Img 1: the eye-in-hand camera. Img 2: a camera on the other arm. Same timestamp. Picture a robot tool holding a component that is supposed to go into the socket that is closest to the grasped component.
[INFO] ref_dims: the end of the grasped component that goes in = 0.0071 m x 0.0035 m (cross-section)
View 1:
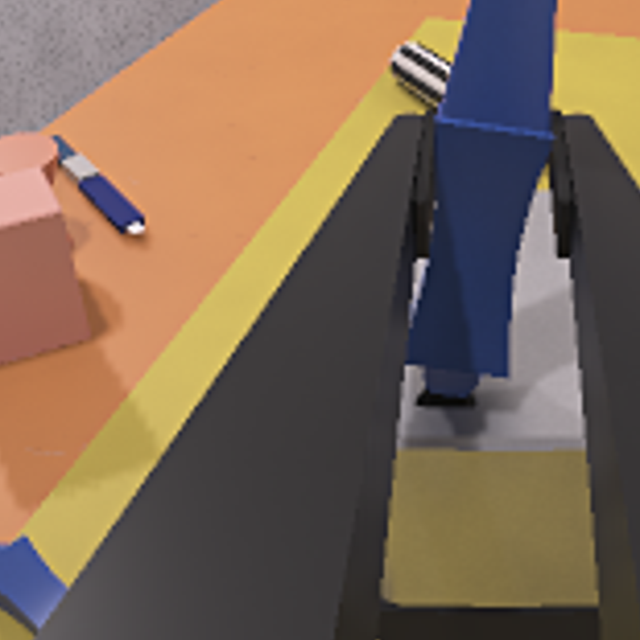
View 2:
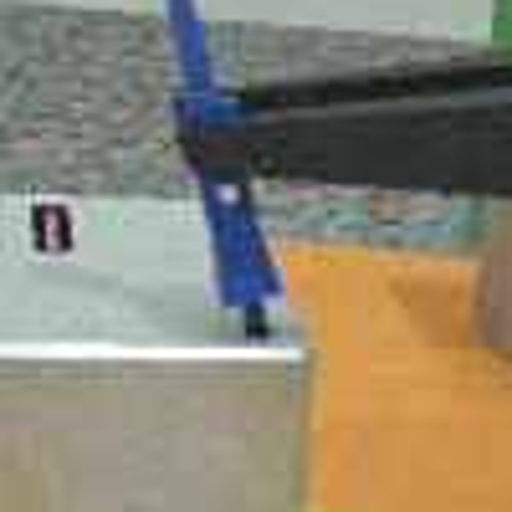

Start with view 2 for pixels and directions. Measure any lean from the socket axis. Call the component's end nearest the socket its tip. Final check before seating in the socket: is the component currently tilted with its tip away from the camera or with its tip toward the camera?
It is tilted with its tip 6.9° toward the camera.

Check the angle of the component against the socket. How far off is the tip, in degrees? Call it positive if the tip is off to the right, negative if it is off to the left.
+17.1°
